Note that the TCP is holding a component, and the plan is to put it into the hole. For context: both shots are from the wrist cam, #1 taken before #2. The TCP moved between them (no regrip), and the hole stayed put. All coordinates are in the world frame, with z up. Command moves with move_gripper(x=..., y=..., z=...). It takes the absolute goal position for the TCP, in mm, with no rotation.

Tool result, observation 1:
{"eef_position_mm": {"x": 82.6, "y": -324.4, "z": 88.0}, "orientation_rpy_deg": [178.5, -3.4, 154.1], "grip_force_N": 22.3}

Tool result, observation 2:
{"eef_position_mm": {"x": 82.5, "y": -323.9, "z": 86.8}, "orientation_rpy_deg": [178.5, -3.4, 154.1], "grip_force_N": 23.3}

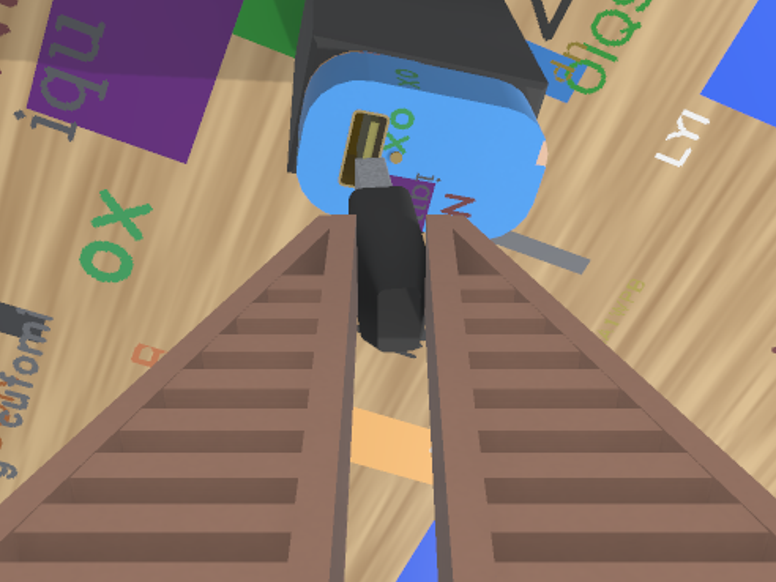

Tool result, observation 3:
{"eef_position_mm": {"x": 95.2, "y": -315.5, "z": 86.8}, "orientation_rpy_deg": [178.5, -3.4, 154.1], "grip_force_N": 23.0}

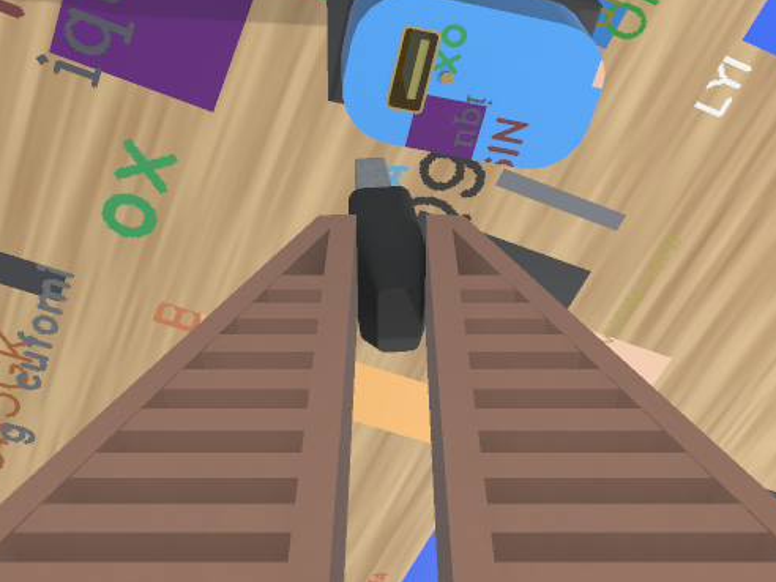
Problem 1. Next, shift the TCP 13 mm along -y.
move_gripper(x=95.2, y=-328.5, z=86.8)
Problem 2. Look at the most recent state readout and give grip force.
23.0 N
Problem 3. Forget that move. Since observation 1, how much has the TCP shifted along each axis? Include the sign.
{"x": 12.6, "y": 8.9, "z": -1.2}
